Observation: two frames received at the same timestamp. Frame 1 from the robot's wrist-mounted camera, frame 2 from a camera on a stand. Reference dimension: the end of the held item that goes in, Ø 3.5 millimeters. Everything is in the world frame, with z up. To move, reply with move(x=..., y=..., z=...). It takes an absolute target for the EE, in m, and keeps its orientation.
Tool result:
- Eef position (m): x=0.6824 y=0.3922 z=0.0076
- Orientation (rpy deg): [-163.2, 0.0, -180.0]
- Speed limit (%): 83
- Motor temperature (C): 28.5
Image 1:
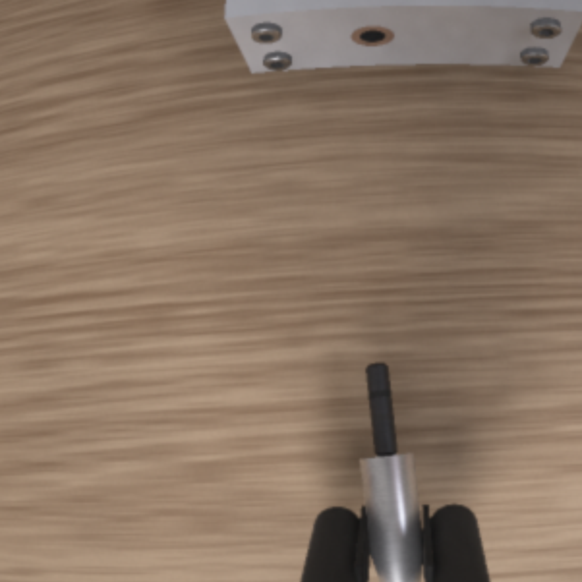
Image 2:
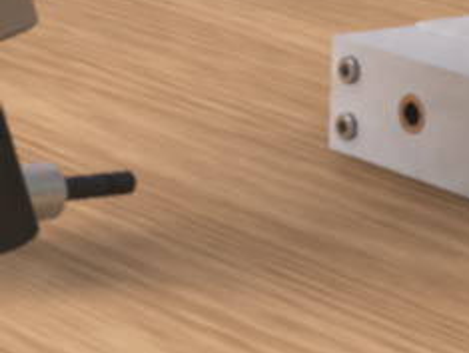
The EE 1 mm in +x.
move(x=0.6834, y=0.3922, z=0.0076)
